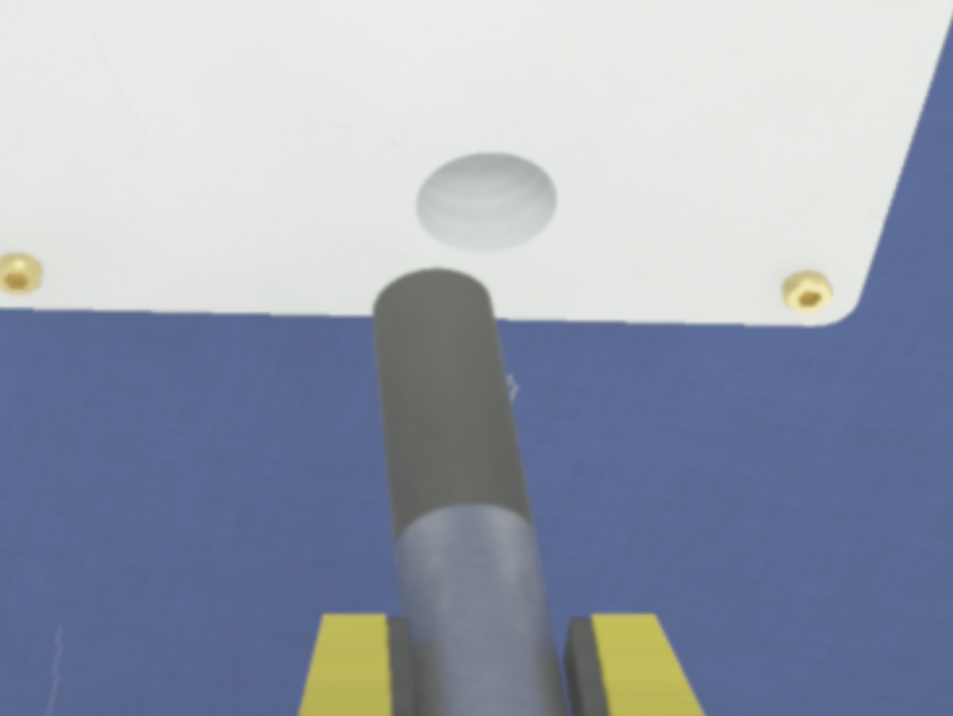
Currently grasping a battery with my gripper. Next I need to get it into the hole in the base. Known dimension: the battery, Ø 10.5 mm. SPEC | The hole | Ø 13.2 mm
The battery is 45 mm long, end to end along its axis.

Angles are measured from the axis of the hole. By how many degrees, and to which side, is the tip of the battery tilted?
2° to the left
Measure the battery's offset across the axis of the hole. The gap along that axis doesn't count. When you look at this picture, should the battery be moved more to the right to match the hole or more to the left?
right
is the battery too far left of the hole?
yes
